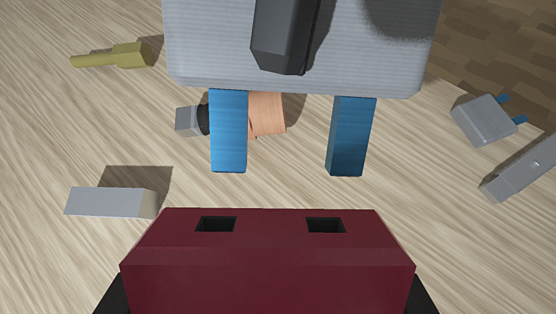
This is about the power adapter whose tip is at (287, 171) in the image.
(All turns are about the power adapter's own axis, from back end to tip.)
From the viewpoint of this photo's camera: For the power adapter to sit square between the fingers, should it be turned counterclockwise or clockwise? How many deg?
clockwise, 24 deg
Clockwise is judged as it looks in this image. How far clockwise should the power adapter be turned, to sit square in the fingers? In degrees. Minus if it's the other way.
24
